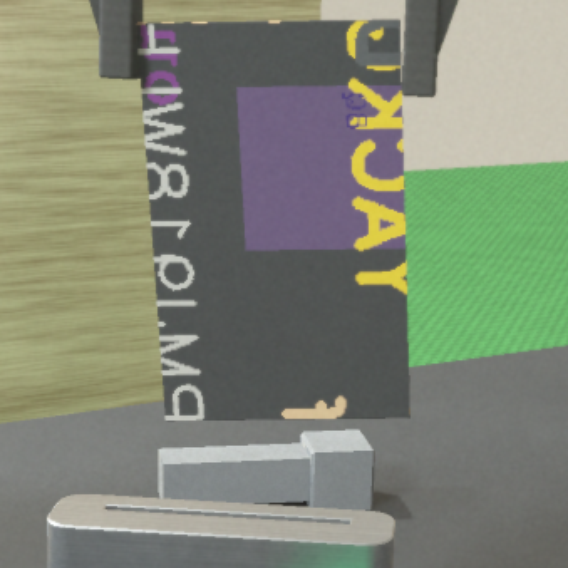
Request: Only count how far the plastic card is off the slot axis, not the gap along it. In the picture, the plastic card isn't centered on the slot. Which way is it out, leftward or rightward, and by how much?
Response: Rightward, 13 mm
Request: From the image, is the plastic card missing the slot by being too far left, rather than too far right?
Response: No
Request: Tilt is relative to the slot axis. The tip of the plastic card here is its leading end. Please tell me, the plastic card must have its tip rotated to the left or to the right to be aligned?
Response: To the left.
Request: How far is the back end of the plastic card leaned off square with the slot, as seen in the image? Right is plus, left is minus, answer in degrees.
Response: -4°
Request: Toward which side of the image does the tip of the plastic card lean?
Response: Right
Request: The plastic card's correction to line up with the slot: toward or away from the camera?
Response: Away
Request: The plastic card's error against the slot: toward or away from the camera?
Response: Toward
